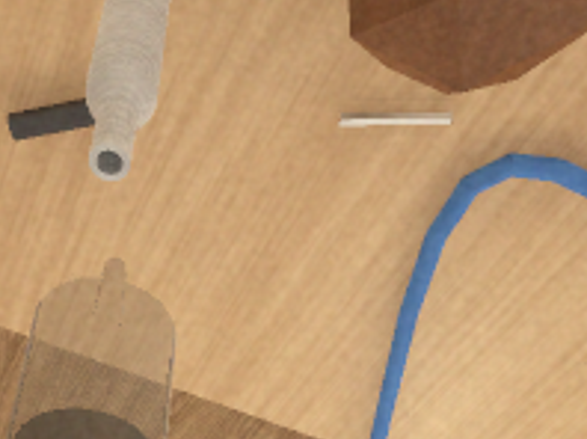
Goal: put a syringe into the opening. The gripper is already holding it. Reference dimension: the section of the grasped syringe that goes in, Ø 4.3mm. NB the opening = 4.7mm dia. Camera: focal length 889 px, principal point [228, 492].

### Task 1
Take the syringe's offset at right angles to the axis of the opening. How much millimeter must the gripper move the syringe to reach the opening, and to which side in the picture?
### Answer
3.7 mm to the left
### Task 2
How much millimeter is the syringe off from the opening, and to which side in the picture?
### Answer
3.7 mm to the right
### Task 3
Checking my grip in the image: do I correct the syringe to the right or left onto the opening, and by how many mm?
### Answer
Left, 3.7 mm
